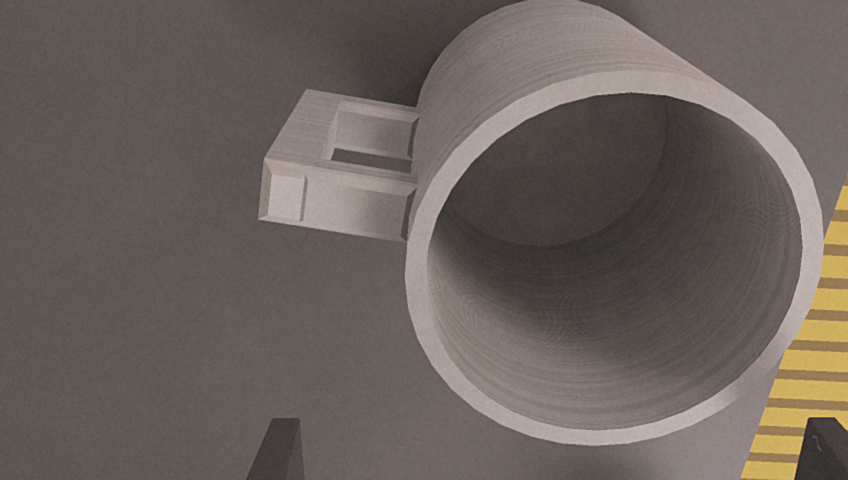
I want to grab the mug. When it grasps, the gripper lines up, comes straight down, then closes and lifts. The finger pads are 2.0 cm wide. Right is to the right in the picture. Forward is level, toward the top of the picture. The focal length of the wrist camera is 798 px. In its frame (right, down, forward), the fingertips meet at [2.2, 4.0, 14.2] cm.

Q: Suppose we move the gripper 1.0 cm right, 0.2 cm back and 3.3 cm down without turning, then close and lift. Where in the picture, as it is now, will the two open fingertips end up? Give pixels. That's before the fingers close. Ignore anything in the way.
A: [372, 371] and [778, 370]

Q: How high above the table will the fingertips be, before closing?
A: 6.4 cm

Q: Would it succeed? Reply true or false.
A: false
